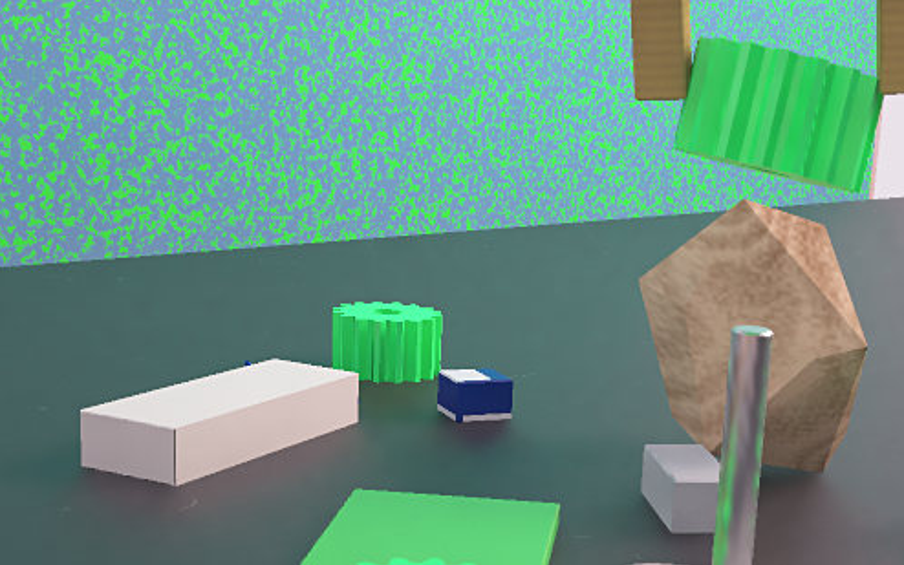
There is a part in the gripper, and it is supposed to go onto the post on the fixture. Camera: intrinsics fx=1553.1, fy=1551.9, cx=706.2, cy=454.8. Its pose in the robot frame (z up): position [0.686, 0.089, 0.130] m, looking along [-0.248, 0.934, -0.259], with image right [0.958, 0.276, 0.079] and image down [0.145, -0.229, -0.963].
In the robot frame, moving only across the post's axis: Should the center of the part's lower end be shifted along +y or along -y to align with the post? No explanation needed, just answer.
-y

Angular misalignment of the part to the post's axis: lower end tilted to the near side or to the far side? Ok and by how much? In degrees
7° to the near side

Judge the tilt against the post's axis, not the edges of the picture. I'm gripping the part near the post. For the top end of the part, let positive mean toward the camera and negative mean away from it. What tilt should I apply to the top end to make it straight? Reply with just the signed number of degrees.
7

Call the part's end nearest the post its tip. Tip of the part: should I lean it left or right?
Right.

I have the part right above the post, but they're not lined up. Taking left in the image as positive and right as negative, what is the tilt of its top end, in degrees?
-9°

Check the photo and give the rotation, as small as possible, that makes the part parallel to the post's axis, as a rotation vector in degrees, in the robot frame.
[8, -7, 0]

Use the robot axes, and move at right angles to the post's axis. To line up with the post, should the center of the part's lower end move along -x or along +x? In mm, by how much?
0.6 mm +x

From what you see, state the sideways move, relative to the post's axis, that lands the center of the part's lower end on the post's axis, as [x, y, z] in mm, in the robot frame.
[0.6, -2.2, 0.0]

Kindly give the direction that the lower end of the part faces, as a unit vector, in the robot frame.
[-0.12, -0.14, -0.98]

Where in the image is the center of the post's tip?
(752, 329)

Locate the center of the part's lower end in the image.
(766, 170)

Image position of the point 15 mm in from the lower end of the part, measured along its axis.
(785, 92)

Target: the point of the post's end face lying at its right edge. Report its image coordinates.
(770, 330)

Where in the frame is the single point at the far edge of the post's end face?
(752, 325)

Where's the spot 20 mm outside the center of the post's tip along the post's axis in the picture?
(761, 225)

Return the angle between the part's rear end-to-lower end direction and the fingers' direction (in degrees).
18

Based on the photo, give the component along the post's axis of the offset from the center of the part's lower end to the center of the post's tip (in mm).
30.2

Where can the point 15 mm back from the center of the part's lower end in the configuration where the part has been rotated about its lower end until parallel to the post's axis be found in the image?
(773, 89)

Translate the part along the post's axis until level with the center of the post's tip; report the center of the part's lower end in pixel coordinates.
(752, 327)
